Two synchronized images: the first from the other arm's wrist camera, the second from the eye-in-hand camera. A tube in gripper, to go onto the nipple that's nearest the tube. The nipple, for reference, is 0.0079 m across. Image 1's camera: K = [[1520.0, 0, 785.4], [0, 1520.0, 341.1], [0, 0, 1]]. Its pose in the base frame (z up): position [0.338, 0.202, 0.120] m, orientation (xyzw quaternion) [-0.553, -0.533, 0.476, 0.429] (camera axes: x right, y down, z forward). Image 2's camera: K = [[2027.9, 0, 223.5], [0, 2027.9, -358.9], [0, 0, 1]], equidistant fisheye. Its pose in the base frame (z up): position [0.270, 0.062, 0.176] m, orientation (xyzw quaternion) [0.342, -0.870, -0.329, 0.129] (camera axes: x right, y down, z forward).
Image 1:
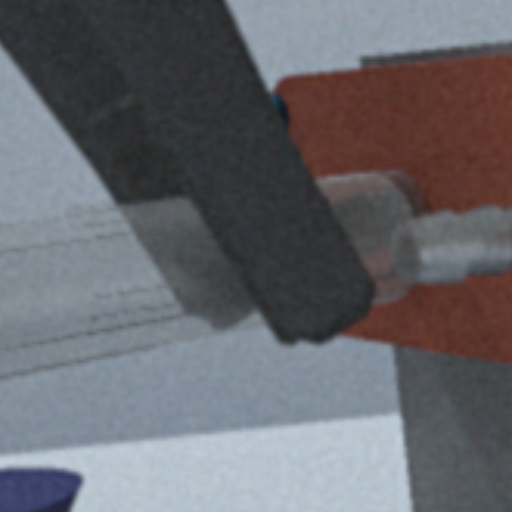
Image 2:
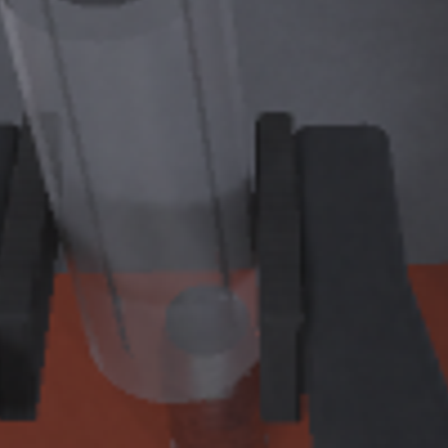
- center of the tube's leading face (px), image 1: (384, 236)
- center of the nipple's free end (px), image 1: (405, 253)
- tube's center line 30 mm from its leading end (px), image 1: (85, 287)
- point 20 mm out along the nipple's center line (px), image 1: (219, 281)
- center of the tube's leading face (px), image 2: (178, 325)
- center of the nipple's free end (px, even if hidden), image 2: (206, 320)
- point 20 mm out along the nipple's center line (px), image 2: (190, 169)
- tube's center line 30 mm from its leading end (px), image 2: (129, 71)
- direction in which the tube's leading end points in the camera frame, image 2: [0.08, 0.76, 0.64]
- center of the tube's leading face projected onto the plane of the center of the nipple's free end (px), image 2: (181, 347)
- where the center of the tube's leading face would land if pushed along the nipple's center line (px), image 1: (412, 232)
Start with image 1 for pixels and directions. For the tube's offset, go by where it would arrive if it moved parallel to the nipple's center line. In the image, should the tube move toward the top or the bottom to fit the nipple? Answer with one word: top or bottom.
bottom
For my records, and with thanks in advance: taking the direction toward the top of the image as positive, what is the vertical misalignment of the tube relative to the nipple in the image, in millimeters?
+2.0 mm
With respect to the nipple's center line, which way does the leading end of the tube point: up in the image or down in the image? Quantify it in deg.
up, 1°
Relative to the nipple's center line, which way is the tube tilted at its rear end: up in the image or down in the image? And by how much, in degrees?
down, 1°
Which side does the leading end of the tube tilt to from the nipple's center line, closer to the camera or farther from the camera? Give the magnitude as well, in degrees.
farther, 2°
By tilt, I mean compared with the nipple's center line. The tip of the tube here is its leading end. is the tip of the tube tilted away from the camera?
yes
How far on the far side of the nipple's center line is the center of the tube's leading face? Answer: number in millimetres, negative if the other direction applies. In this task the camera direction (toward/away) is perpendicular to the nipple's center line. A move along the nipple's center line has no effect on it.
-2.1
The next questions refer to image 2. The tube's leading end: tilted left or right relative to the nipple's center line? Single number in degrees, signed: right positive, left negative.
2
